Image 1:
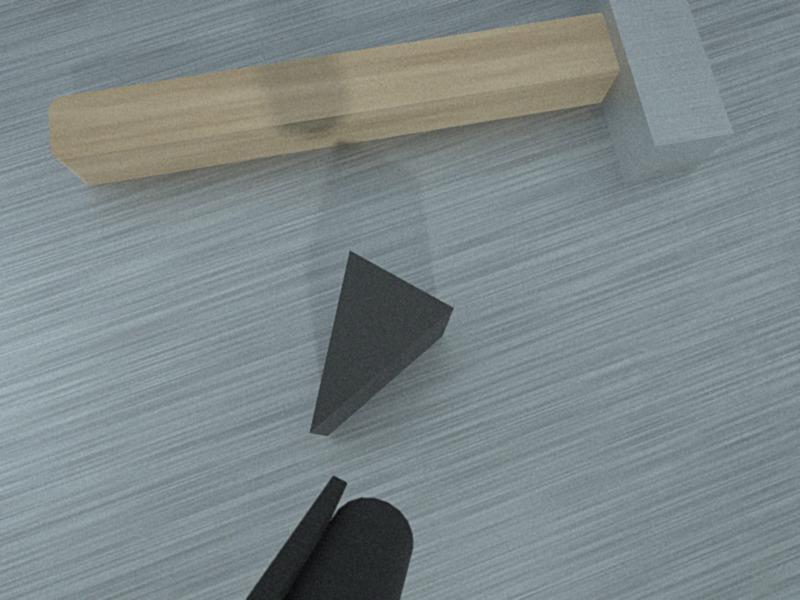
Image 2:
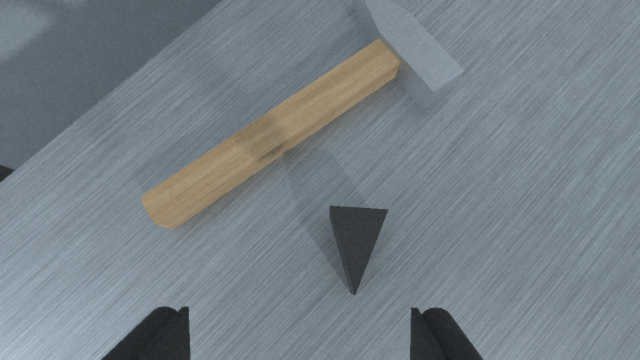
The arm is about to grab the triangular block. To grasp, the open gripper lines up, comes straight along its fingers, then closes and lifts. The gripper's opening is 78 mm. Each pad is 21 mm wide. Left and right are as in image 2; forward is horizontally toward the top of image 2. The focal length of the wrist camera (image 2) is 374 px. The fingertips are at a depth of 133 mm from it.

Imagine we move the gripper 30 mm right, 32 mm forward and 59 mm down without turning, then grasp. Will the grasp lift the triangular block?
No
